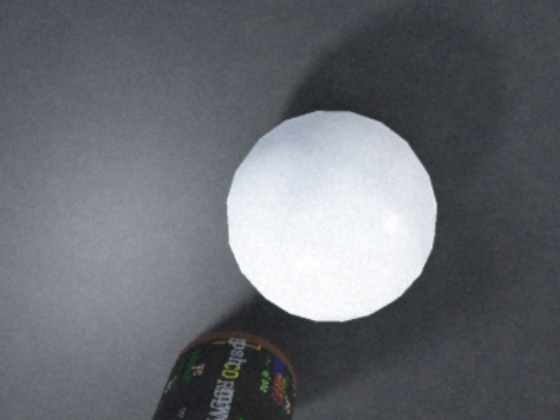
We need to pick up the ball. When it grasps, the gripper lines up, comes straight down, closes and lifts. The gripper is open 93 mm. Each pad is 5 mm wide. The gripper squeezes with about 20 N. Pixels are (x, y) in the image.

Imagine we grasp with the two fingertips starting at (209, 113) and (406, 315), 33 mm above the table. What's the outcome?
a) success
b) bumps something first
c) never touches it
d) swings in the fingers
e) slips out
a
